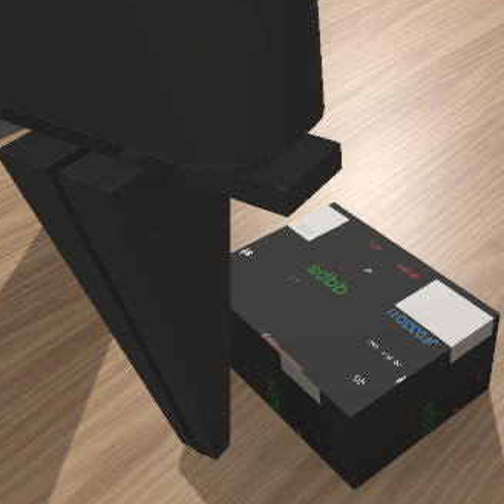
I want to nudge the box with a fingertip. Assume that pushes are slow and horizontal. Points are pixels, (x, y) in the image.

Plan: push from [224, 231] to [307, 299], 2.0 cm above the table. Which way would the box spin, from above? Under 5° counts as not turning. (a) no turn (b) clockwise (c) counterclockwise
a
